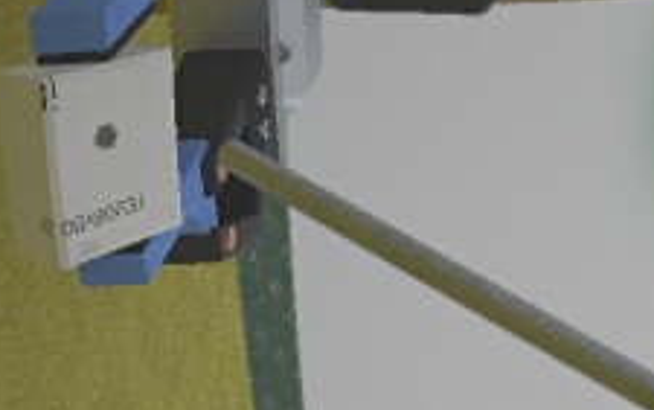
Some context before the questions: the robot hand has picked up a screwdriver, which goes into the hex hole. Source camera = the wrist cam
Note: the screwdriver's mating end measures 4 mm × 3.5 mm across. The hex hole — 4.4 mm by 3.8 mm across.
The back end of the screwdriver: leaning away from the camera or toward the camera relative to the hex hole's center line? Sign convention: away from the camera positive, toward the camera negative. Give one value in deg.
8
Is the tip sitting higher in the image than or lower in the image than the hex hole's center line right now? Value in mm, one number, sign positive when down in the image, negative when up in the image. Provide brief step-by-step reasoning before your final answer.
Tip at [227, 152], hex hole at [106, 137]
Gap along the axis ≈ 29.4 mm
Pushed straight in, it lands at [108, 124]
Its miss has a component of 13.0 px up in the image
Scale that way ≈ 6.93 px/mm
Offset = 13.0 / 6.93 = 1.9 mm
=> -1.9
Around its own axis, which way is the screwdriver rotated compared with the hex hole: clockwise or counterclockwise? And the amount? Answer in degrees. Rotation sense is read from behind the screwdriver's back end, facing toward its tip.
Hard to tell from this view: probably between 26° clockwise and 6° counterclockwise. I'd look again from closer, or from another side.
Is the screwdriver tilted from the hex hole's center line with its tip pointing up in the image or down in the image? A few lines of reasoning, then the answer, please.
Tip at [227, 152]
50 mm back along its center line: [529, 323]
If it were straight, that would be at [532, 229]
The difference has a component of 93.5 px down in the image
At about 9.47 px/mm, that's 93.5 / 9.47 = 9.9 mm
Its back end leans asin(9.9 / 50) = 11° that way, so its tip points up in the image
=> up
